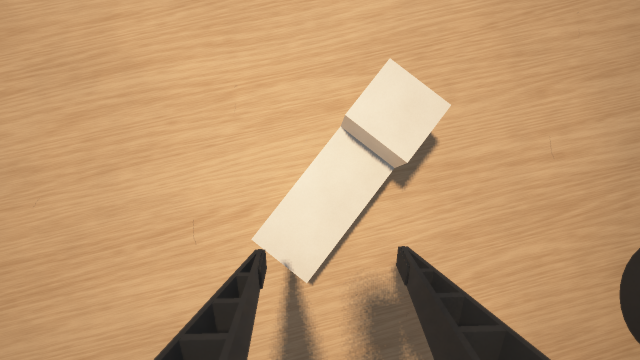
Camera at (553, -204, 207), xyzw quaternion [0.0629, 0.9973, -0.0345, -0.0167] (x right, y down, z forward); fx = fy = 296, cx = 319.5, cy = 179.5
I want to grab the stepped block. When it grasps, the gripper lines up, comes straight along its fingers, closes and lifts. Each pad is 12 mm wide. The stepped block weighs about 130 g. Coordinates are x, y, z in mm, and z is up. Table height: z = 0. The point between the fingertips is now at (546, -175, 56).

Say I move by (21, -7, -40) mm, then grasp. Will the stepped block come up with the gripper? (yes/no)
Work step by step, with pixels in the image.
Open fingertips: (241, 240) and (344, 238)
Their height above the table: 16 mm
Way in: clear.
The fingers overlap it by 2 mm from their tips.
They meet a corner or a slope.
That's too steep for friction to hold.
Answer: no
